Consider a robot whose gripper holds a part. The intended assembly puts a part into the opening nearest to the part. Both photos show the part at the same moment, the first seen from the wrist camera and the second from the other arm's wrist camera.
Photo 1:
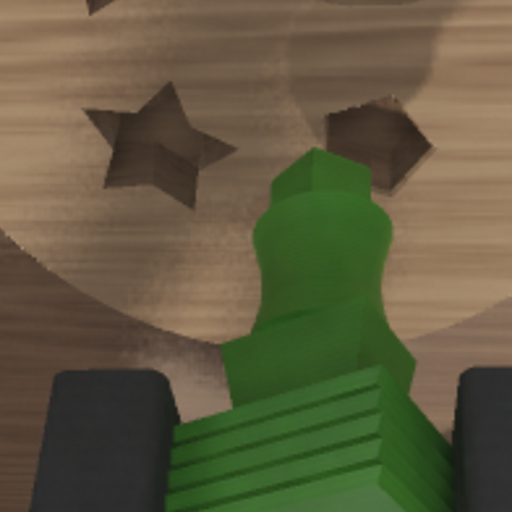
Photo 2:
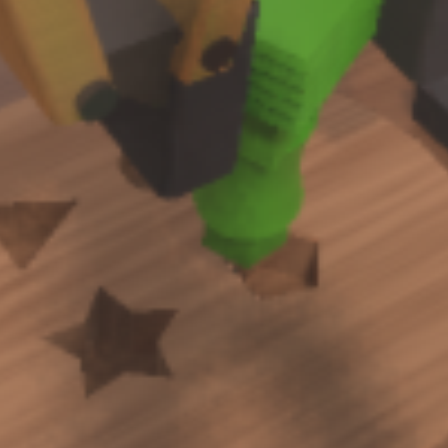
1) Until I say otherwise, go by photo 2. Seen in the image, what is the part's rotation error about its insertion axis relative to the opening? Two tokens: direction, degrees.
anticlockwise 26

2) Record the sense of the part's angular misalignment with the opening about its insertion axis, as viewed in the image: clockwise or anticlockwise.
anticlockwise

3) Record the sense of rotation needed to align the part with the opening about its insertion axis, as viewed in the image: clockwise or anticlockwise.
clockwise

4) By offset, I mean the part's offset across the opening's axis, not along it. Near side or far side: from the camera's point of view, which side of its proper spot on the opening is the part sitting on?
Near side

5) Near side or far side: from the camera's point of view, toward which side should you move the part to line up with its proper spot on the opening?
Far side

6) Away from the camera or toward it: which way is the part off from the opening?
toward

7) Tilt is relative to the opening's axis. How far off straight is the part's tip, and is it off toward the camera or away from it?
5°, away from the camera

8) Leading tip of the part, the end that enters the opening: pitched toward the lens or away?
Away

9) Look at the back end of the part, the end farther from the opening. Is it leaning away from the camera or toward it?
Toward it

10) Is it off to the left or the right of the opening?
left

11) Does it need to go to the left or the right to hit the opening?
right

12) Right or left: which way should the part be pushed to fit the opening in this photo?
It should be pushed to the right.

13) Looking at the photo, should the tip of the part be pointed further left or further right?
It should be pointed further right.

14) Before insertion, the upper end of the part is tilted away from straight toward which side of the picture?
Right

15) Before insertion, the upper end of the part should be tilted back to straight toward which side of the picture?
Left
